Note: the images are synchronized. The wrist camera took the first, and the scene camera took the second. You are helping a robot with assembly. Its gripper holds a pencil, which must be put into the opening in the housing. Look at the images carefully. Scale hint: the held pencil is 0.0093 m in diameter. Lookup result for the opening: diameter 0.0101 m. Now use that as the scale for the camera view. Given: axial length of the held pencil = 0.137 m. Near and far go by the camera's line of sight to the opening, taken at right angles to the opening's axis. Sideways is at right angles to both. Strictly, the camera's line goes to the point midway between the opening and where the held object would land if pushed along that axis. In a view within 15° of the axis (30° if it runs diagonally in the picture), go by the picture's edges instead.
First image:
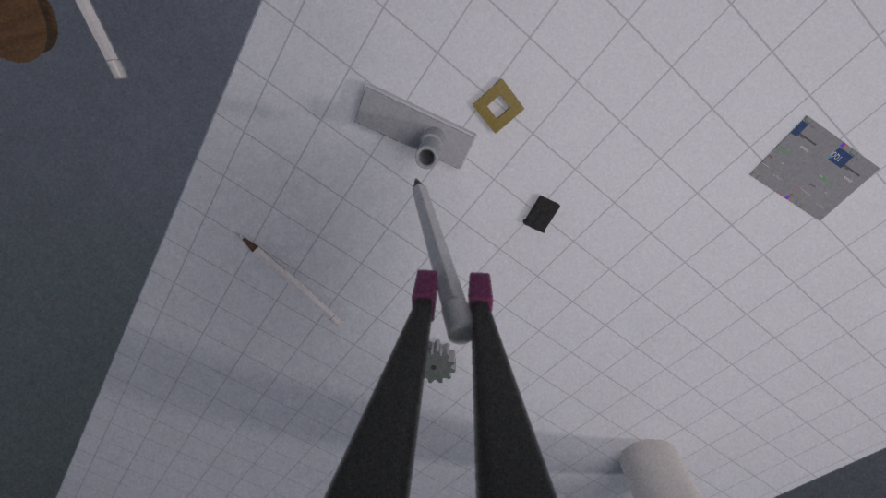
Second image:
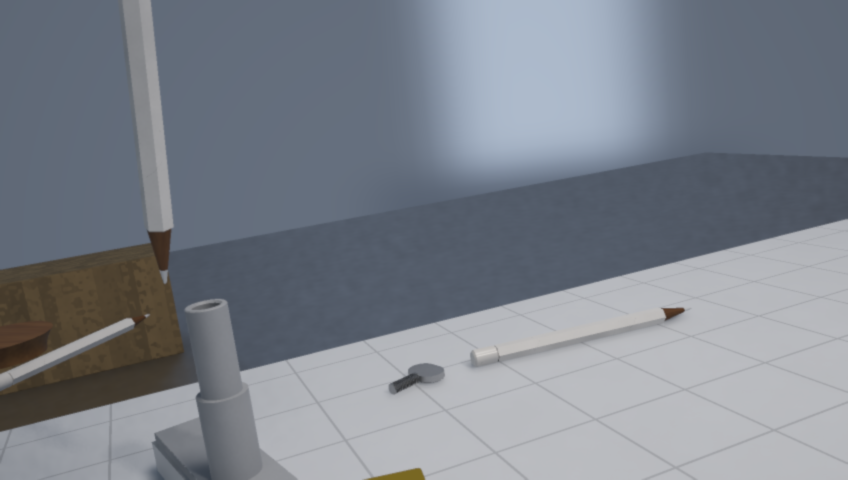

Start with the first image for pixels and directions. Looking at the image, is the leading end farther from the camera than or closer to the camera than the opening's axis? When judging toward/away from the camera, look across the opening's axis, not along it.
Farther
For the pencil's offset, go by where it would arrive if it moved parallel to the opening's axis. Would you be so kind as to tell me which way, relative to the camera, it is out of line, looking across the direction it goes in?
Away from the camera
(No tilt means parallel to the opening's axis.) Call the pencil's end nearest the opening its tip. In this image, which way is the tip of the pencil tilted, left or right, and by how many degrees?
Left, 13 degrees
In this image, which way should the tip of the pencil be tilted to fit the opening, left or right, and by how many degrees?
Right, 13 degrees
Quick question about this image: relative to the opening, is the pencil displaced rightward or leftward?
It's displaced leftward.
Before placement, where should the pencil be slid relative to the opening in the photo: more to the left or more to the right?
It should be slid more to the right.
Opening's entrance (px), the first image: (426, 157)
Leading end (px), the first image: (415, 178)
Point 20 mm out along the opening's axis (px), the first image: (423, 165)
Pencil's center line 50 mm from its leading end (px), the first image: (426, 212)
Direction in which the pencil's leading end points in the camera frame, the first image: [-0.17, -0.52, 0.84]
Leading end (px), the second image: (165, 282)
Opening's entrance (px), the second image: (205, 305)
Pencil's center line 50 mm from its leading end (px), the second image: (149, 140)
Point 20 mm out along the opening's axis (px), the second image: (195, 250)
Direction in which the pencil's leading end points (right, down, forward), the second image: [-0.03, 0.93, 0.37]
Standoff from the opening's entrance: 11.0 mm
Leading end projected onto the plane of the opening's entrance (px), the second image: (171, 313)
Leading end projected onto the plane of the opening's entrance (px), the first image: (417, 173)
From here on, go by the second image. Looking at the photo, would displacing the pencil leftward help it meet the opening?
No
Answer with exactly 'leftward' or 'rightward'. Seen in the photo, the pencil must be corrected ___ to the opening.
rightward
